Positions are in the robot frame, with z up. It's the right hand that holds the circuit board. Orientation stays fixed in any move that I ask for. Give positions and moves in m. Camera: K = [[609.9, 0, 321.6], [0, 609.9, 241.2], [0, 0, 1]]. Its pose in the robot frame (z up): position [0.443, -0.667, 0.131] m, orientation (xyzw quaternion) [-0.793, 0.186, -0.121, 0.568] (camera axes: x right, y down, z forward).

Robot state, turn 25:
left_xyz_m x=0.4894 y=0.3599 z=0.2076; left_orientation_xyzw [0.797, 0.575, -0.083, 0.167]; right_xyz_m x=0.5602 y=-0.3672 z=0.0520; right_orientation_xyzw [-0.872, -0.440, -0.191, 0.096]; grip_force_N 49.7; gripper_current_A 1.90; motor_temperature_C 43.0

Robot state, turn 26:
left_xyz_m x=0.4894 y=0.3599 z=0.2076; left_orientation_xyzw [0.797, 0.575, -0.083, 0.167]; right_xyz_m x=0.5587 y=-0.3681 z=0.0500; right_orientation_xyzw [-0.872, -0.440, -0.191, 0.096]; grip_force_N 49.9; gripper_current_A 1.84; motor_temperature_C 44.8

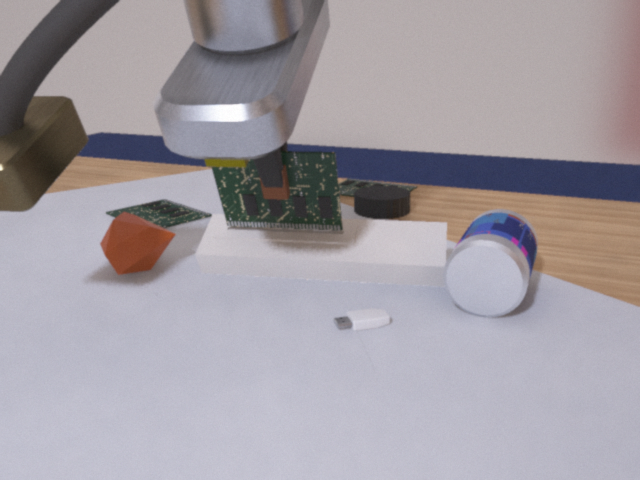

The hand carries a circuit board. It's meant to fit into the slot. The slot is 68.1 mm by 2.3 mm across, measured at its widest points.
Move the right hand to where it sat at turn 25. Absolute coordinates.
x=0.5602 y=-0.3672 z=0.0520

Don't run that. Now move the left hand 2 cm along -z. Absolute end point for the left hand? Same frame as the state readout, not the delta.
x=0.4894 y=0.3599 z=0.1876

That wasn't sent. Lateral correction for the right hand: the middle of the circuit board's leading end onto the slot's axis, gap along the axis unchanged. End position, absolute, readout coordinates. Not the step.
x=0.5587 y=-0.3681 z=0.0500
